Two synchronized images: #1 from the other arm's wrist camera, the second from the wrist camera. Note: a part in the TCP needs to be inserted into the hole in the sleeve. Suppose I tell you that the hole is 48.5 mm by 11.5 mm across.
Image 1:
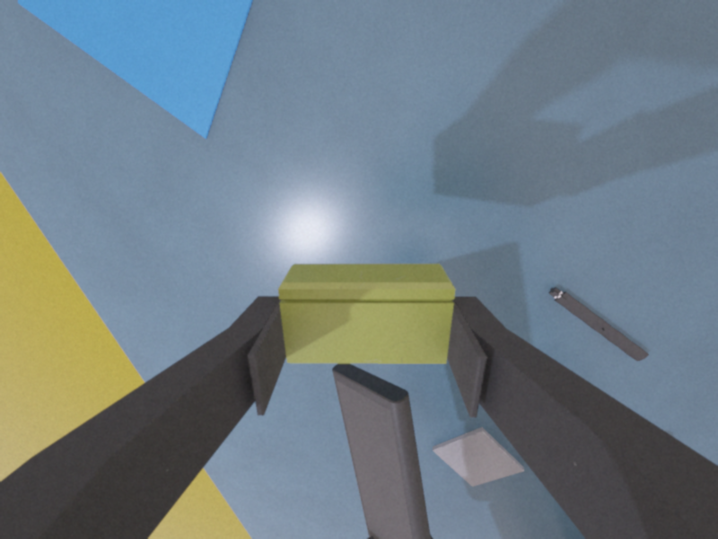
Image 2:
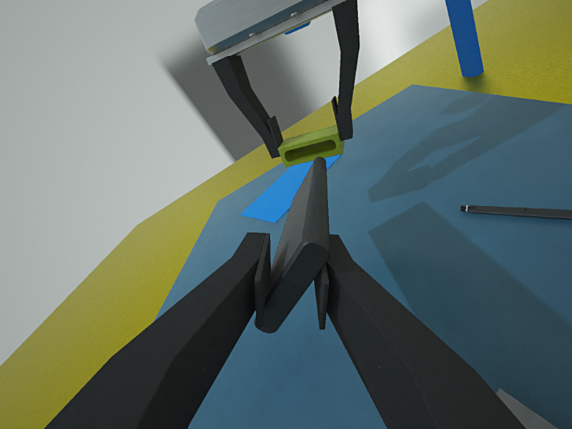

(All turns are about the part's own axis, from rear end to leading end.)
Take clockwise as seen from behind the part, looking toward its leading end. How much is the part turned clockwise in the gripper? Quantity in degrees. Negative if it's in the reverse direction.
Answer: +26
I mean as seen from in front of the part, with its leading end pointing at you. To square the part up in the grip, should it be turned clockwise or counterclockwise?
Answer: Clockwise
